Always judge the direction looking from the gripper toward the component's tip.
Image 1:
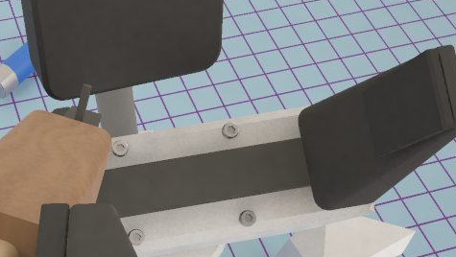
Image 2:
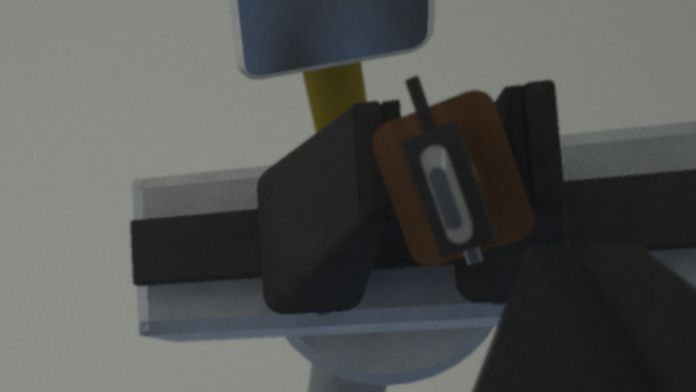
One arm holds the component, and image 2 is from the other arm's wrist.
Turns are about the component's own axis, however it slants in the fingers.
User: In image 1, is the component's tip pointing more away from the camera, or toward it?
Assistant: Away
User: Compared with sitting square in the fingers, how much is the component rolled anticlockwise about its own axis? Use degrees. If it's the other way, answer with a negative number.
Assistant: -16.0
